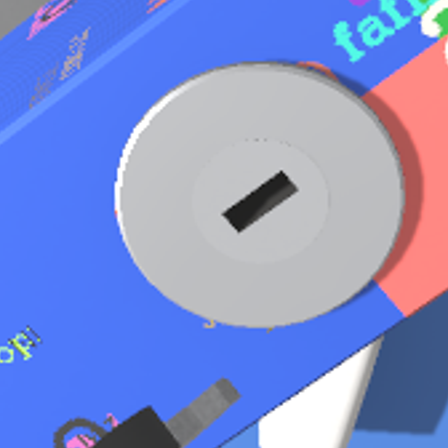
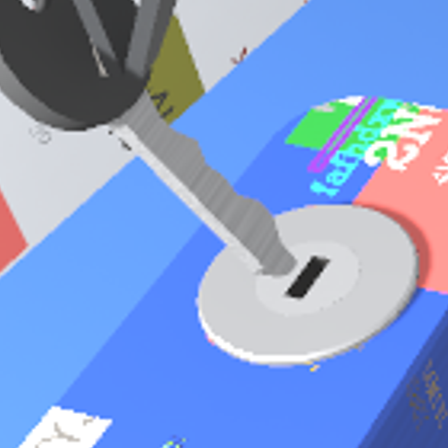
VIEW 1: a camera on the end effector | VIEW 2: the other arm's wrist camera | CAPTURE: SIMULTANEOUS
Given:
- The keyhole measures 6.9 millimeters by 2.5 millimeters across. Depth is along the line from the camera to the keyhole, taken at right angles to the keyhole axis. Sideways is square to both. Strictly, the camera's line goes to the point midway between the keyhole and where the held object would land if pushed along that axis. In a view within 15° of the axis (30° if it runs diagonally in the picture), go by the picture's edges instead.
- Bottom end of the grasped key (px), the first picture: (226, 394)
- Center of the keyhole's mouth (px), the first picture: (260, 201)
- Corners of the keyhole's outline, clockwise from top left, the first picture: (221, 213), (281, 169), (299, 190), (238, 233)
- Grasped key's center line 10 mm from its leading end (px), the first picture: (184, 426)
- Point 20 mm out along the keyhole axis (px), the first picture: (270, 336)
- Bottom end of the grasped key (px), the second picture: (288, 269)
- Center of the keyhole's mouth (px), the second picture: (307, 277)
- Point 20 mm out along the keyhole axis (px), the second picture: (264, 154)
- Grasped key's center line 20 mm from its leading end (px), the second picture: (164, 140)
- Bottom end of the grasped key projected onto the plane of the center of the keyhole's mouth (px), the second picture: (315, 343)
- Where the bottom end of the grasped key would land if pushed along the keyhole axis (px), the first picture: (224, 307)
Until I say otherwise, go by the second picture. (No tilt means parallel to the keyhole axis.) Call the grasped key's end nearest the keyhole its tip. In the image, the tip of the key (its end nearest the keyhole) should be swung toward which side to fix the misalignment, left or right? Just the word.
left
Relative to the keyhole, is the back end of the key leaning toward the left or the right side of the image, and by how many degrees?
Toward the left side, 22 degrees
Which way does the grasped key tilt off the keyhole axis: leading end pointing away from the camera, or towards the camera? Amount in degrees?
20° towards
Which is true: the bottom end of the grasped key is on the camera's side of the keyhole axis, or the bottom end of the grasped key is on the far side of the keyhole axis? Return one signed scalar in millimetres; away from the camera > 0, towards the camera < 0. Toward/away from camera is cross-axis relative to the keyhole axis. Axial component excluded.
-10.9
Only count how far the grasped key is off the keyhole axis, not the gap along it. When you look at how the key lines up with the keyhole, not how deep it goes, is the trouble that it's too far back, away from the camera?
No
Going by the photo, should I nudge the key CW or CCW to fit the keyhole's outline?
Nudge it 8° CW.
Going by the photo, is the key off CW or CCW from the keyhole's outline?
It's off 8° CCW.
